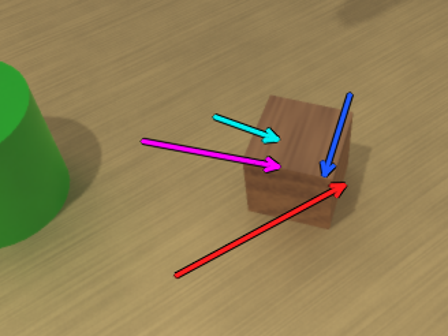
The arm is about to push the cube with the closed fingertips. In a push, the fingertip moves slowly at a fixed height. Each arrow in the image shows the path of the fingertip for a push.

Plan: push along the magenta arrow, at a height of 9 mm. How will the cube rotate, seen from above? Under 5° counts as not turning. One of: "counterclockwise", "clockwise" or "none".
none
